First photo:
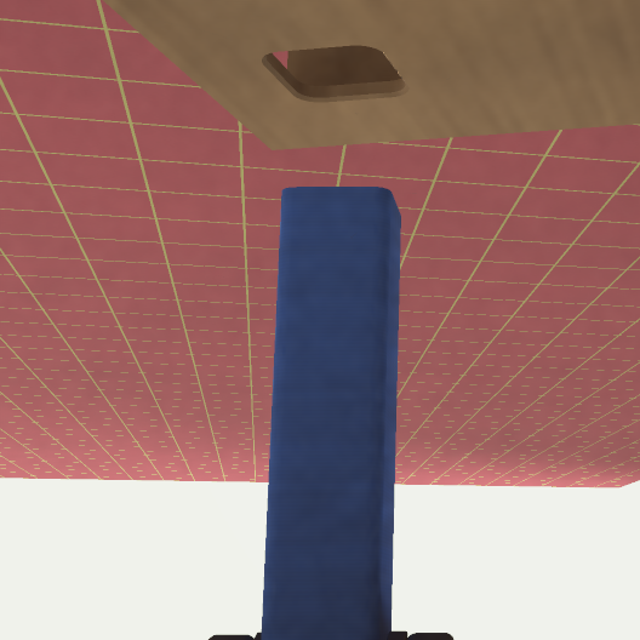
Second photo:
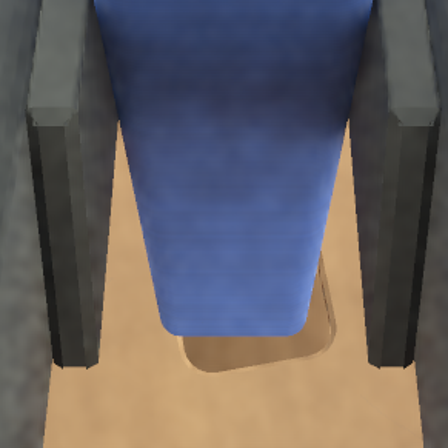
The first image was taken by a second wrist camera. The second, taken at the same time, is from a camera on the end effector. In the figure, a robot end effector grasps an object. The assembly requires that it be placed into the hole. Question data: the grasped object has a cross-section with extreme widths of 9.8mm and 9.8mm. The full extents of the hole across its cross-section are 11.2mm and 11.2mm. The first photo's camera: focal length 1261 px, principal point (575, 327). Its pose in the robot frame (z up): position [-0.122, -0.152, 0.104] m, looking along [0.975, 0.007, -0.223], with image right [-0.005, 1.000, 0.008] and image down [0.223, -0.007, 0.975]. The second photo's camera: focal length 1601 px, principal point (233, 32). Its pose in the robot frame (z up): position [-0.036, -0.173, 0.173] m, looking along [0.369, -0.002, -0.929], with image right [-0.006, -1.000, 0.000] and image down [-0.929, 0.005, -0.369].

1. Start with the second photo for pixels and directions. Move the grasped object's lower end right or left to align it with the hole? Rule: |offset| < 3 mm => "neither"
neither
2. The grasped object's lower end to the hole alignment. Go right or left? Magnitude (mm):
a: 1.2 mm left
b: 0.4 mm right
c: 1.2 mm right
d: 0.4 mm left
c
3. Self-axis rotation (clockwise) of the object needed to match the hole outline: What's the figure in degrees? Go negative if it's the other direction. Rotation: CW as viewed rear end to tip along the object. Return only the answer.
-10
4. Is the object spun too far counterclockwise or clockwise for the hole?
Clockwise
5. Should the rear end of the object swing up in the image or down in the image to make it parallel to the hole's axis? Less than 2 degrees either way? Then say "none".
none
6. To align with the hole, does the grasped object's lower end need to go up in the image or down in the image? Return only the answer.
Up
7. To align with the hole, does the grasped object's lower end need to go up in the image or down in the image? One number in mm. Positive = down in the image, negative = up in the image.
-1.2
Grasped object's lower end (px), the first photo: (343, 204)
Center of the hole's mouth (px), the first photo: (337, 75)
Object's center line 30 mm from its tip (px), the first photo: (332, 532)
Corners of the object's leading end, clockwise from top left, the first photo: (278, 187), (389, 186), (403, 220), (300, 220)
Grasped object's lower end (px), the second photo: (233, 263)
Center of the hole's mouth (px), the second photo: (249, 290)
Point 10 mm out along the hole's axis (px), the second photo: (250, 258)
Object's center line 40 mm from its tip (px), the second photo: (233, 52)
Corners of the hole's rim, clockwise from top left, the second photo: (164, 231), (307, 206), (336, 349), (188, 376)
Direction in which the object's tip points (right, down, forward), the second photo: [0.00, 0.37, 0.93]
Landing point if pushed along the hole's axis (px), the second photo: (233, 305)
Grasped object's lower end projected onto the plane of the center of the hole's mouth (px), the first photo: (348, 70)
